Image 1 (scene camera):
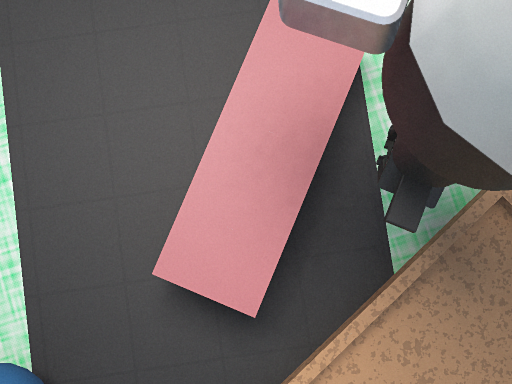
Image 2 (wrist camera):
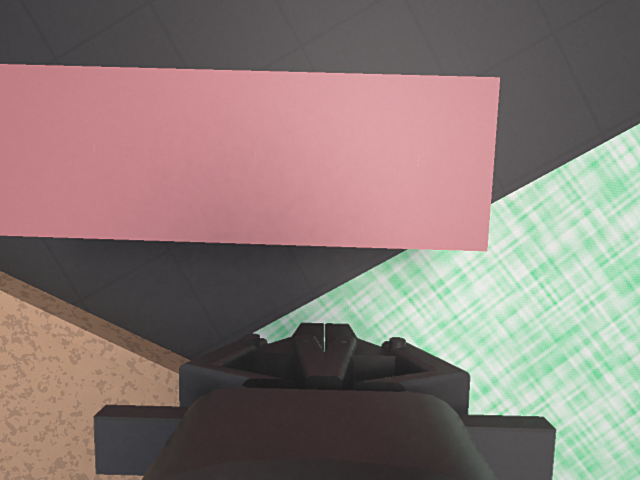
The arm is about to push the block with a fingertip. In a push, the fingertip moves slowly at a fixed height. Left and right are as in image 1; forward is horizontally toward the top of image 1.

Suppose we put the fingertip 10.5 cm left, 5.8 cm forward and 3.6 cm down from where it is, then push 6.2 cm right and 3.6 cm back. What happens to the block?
It slides, and turns clockwise by about 25° (seen from above).
